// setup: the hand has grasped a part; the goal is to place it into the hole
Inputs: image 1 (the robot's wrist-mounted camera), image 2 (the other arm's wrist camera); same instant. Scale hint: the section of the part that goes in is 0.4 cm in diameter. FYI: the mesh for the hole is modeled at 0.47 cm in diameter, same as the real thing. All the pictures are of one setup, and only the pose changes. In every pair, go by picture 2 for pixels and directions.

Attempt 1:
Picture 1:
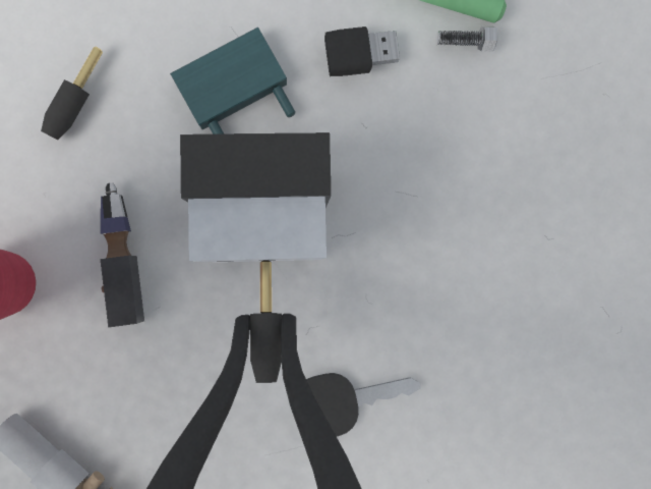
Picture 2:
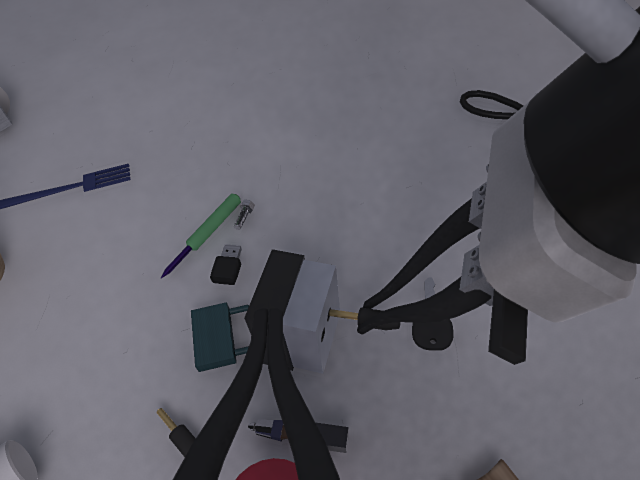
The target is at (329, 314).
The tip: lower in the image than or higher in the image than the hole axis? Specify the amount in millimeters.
Higher, 1 mm
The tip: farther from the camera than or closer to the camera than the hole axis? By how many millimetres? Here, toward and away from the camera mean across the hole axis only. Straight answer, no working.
Closer, 2 mm
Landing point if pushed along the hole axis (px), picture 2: (328, 312)
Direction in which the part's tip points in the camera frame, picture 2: [-0.94, -0.09, 0.32]

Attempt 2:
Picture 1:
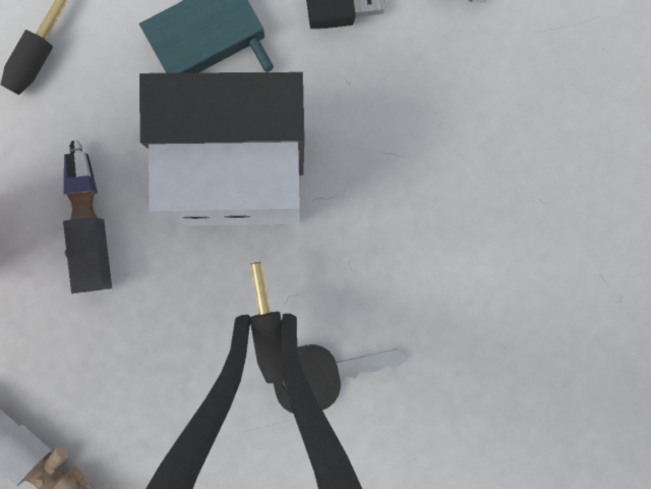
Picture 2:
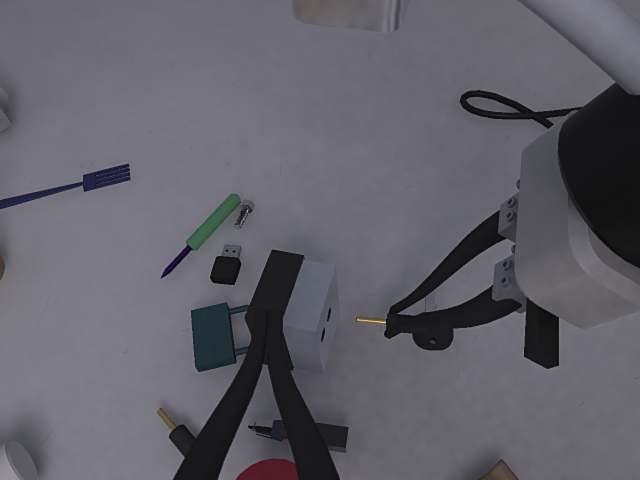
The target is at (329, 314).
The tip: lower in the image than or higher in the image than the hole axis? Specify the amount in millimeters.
0 mm
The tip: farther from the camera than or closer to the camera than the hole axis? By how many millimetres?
Farther, 10 mm
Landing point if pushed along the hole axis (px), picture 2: (332, 314)
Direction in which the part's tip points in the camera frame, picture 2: [-0.99, -0.08, 0.09]

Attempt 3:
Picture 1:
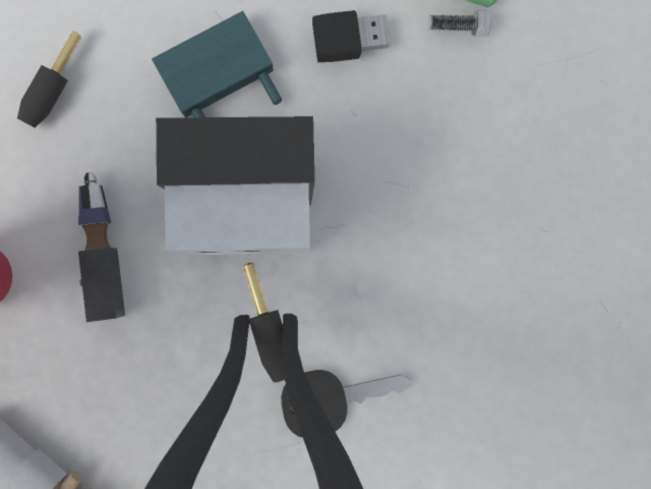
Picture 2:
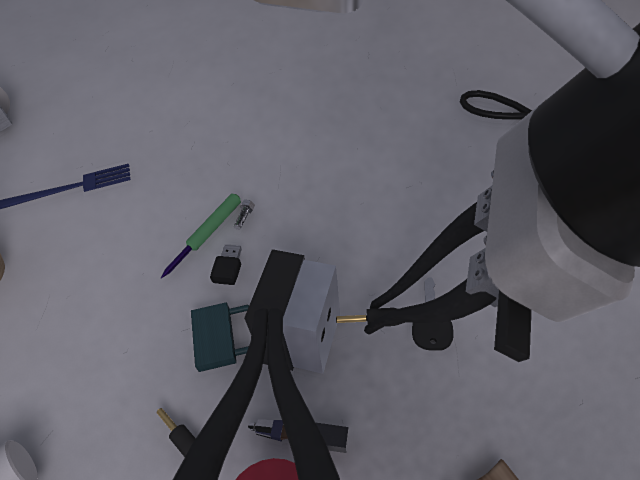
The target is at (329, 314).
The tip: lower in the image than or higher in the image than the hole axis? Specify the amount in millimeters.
Lower, 2 mm
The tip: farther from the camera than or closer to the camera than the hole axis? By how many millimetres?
Farther, 3 mm
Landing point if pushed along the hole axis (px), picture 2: (329, 318)
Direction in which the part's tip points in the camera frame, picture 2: [-1.00, 0.06, 0.06]

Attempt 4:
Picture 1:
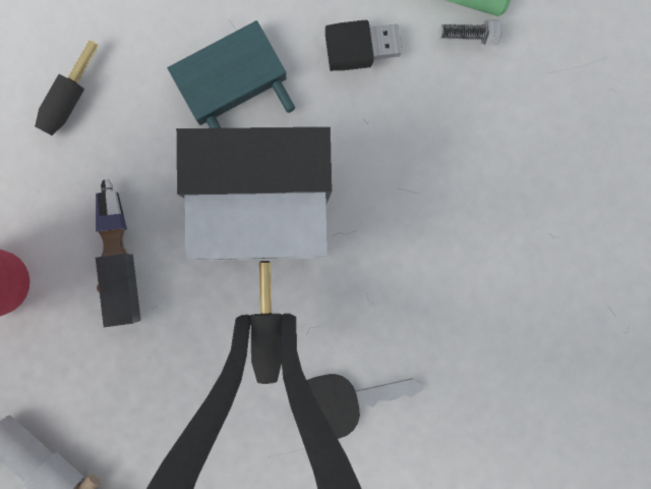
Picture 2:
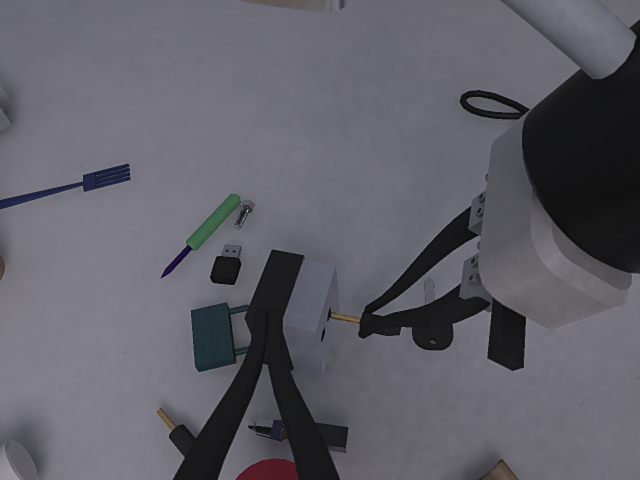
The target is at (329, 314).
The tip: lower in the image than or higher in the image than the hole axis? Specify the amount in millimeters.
0 mm
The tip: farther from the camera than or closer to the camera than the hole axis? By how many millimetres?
0 mm
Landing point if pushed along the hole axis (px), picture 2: (329, 314)
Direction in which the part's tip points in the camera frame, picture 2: [-0.96, -0.17, 0.21]

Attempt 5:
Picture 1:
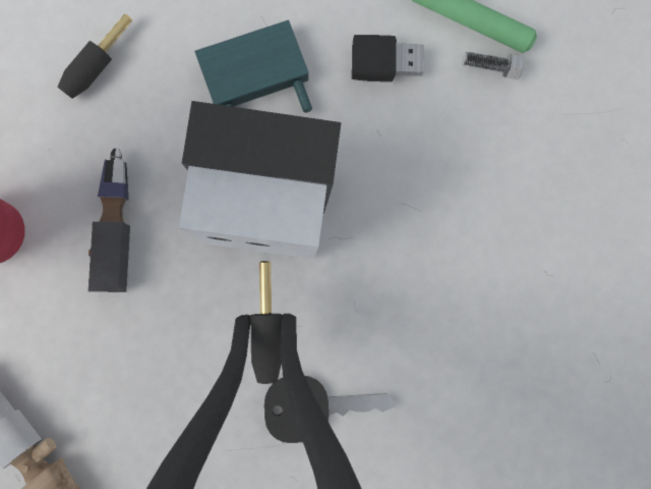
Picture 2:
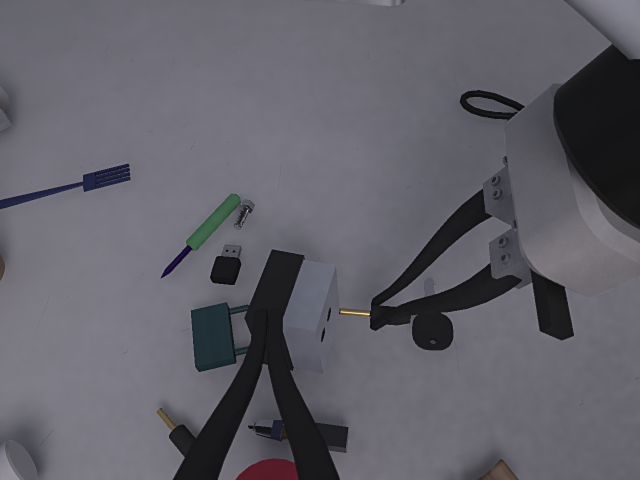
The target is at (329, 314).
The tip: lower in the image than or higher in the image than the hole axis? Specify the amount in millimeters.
Higher, 3 mm
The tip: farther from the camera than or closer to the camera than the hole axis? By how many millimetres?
Farther, 1 mm
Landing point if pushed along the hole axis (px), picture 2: (330, 309)
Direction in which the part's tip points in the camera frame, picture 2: [-0.99, -0.07, 0.08]
